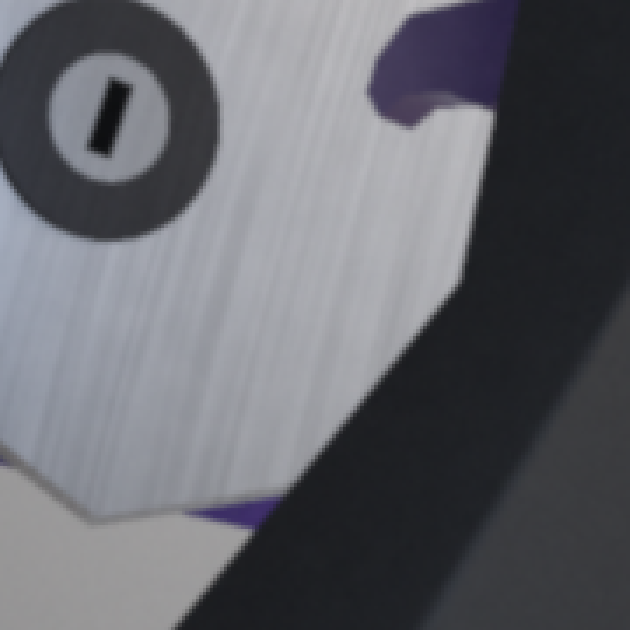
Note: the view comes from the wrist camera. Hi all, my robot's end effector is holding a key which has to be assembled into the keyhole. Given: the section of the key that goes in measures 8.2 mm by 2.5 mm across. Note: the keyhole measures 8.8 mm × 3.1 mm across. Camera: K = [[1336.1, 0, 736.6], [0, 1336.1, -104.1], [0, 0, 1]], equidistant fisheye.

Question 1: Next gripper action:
It's lined up and straight, so slide it straight in.
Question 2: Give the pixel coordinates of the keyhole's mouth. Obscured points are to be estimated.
(110, 117)
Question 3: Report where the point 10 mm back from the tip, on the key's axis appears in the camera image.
(463, 70)
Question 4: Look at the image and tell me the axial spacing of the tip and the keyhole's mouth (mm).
67.0 mm
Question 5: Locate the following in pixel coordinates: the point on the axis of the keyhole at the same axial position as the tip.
(388, 81)
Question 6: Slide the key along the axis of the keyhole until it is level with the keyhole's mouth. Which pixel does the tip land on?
(108, 117)
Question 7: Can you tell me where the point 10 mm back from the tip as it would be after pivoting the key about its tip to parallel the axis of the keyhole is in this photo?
(463, 71)
